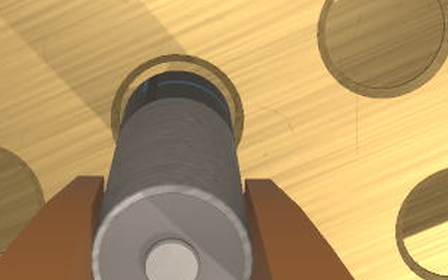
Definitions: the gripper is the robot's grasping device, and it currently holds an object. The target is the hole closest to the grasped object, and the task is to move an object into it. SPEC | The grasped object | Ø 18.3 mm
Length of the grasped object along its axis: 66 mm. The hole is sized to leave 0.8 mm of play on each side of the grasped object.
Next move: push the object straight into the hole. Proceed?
Yes. It's lined up and straight, so push it straight in.
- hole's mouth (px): (177, 120)
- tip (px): (177, 123)
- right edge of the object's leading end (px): (231, 123)
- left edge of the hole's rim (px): (118, 120)
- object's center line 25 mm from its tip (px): (175, 164)
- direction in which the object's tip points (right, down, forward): [0.01, -0.33, 0.95]

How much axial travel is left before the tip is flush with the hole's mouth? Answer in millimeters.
Can't tell exactly when looking along the axis: about 0 to 13 mm. A look from the side would settle it.
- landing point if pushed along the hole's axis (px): (177, 122)
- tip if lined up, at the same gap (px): (177, 122)
